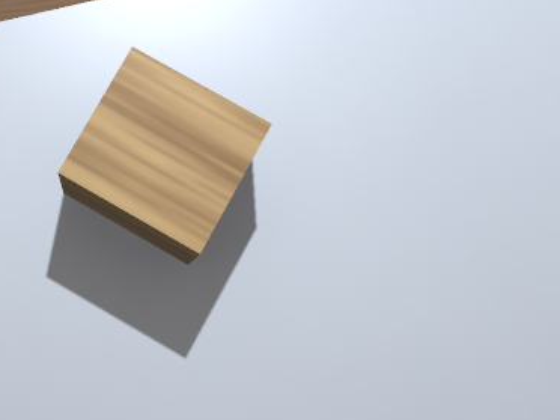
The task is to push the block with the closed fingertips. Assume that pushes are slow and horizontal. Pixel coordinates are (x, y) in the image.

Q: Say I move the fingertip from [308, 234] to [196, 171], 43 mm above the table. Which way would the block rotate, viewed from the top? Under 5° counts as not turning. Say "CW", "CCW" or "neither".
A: neither
